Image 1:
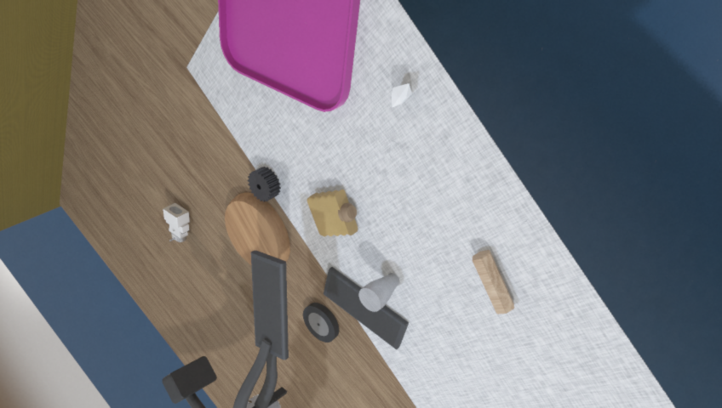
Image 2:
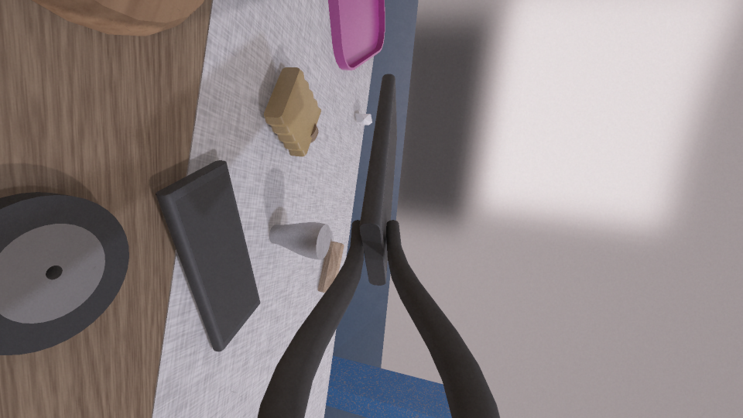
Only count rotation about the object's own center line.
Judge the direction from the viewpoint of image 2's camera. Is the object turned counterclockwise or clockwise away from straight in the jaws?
counterclockwise
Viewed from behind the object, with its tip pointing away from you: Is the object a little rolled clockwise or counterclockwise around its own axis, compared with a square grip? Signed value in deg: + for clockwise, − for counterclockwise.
-5
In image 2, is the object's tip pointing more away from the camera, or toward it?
away
